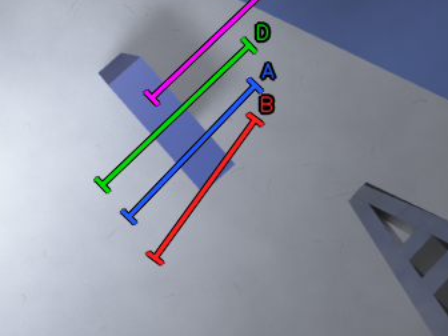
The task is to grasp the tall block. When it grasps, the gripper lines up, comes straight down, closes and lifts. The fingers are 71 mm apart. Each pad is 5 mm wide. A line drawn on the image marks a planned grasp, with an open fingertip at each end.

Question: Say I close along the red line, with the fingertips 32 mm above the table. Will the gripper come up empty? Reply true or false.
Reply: true
